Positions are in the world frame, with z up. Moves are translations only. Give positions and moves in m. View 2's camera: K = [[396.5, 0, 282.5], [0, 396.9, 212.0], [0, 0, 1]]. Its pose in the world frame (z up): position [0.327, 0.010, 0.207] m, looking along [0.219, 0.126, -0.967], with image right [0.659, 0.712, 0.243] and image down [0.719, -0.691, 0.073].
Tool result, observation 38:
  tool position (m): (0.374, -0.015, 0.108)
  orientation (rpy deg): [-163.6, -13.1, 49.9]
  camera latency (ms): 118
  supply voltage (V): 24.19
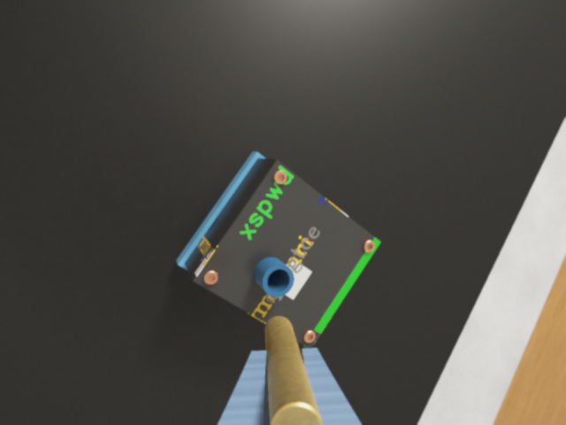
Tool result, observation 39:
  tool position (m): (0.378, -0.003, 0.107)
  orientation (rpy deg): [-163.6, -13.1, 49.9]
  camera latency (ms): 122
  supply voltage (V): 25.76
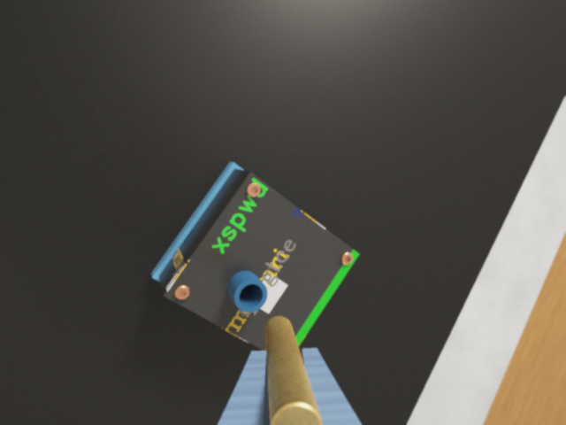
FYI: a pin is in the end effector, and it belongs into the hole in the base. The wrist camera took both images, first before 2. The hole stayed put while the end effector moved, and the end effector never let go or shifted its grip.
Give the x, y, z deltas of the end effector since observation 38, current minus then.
(0.004, 0.012, -0.001)
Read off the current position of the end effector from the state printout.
(0.378, -0.003, 0.107)
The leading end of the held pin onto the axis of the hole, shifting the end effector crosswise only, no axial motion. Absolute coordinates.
(0.378, -0.003, 0.107)
